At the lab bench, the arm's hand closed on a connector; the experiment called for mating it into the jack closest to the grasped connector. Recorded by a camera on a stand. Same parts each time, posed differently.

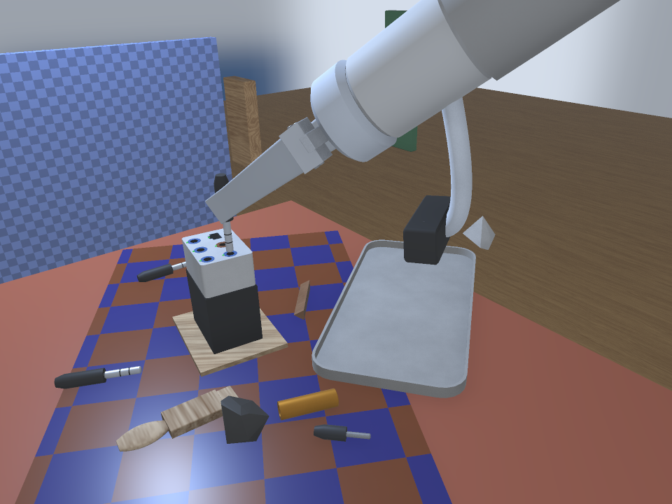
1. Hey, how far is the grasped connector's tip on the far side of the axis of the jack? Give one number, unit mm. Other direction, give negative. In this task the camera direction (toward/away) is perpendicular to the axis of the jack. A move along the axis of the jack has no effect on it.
0
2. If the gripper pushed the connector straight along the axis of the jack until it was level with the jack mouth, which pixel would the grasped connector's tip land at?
[230, 253]

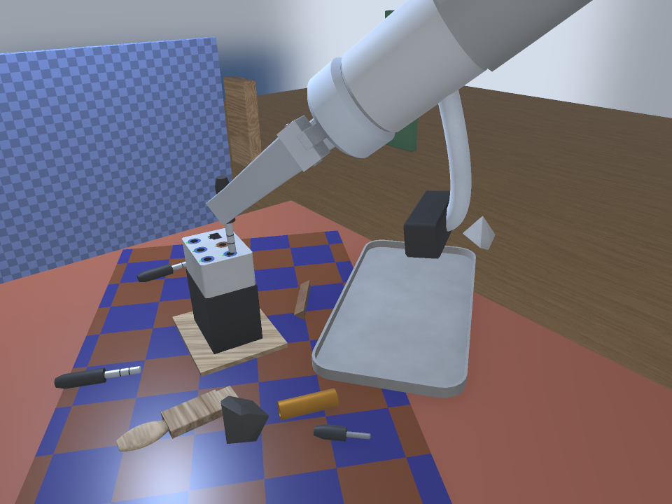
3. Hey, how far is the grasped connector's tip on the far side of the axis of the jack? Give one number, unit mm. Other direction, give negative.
+3
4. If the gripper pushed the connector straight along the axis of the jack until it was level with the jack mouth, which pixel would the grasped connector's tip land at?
[232, 252]

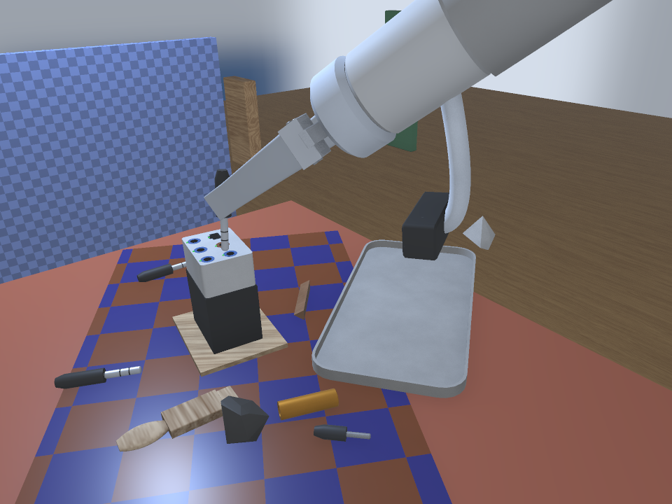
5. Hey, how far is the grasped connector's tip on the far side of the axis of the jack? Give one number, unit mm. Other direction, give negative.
-2
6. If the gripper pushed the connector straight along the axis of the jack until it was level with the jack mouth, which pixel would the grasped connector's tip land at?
[225, 255]

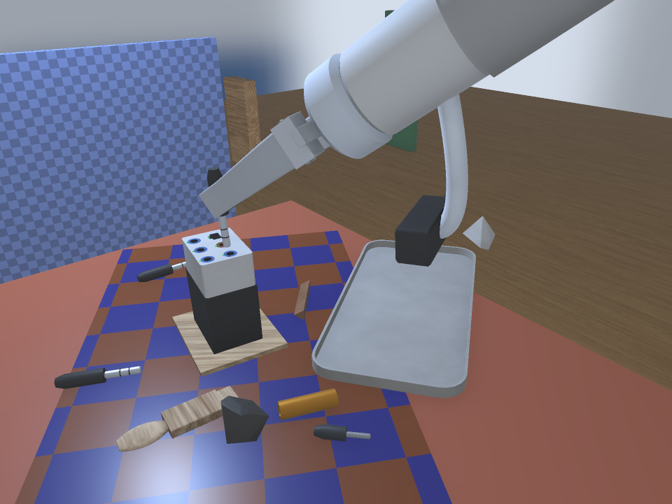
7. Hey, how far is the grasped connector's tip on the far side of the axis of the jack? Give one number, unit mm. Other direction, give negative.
-3
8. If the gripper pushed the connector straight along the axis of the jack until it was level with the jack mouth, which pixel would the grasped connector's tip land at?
[228, 255]

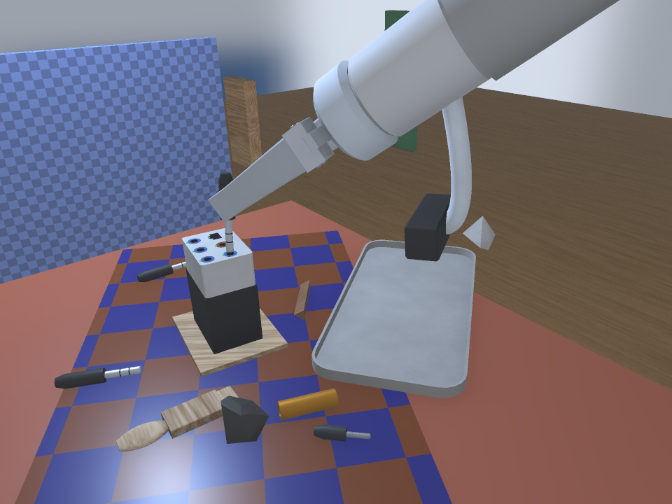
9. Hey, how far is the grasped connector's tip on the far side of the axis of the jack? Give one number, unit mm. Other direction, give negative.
+1
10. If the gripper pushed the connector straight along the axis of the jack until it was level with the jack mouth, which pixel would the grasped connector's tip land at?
[230, 252]

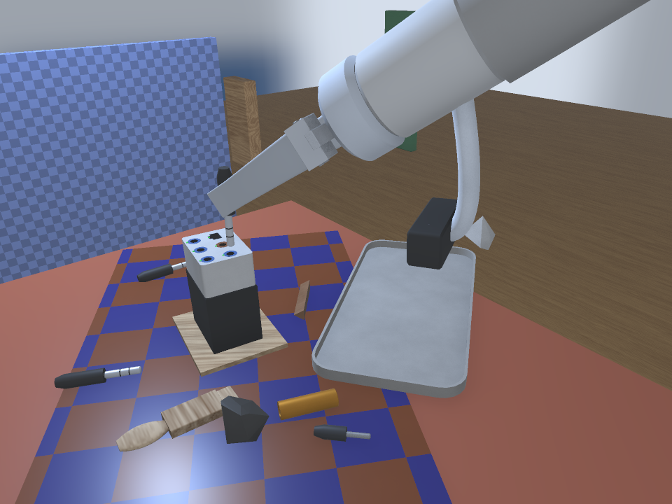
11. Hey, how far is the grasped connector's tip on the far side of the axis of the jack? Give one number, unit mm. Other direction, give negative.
-4
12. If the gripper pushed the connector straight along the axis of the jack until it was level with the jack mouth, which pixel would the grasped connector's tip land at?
[232, 255]

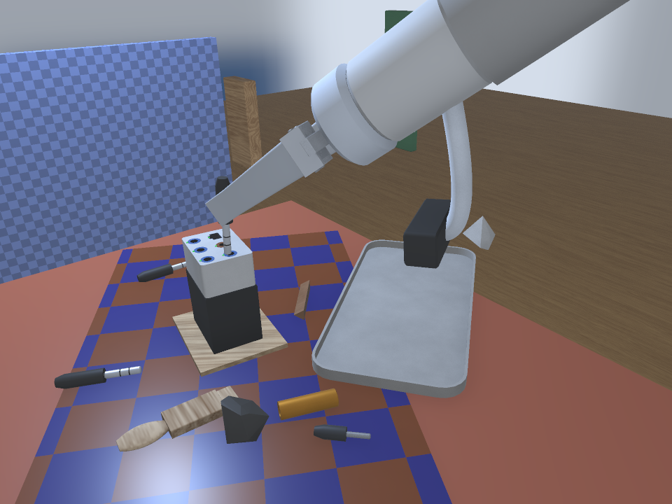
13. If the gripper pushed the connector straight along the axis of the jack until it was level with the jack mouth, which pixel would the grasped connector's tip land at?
[227, 253]

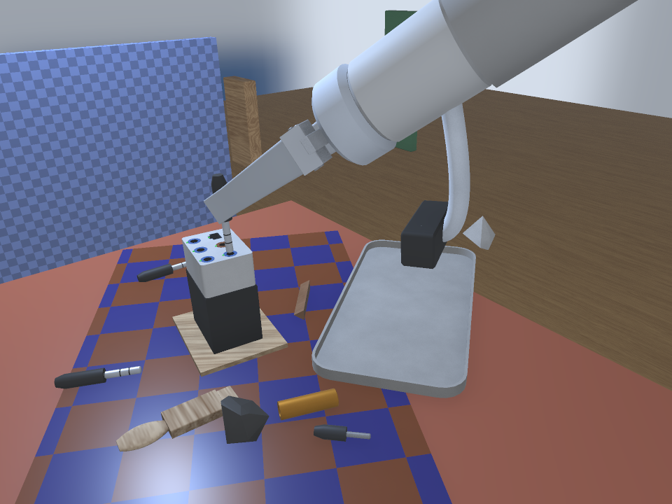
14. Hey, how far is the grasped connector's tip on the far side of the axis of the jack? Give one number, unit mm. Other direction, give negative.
0
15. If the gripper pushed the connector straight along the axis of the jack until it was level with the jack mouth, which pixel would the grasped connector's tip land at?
[230, 253]
